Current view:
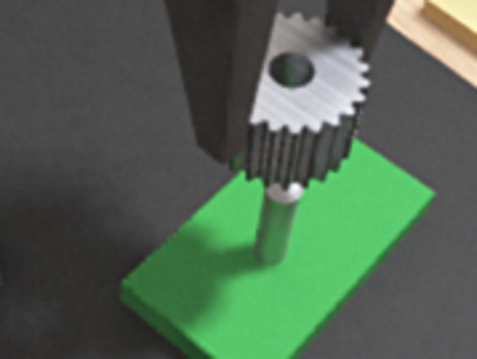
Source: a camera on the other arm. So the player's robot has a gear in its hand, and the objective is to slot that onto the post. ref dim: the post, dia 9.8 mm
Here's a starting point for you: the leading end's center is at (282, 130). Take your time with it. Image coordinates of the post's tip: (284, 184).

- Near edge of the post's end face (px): (282, 195)
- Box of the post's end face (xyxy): [270, 172, 298, 196]
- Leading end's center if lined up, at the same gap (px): (297, 126)

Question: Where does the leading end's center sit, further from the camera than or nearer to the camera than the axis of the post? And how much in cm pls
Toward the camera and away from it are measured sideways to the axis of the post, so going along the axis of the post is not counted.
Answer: Nearer, 0.22 cm

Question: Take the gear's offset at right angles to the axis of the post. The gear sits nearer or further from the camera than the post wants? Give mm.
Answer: Nearer, 2.2 mm.
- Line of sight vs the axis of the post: 36 degrees
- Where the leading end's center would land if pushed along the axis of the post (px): (270, 188)
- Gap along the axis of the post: 2.39 cm
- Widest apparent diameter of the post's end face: 29 px
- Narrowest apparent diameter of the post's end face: 23 px
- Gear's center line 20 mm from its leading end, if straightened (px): (294, 73)
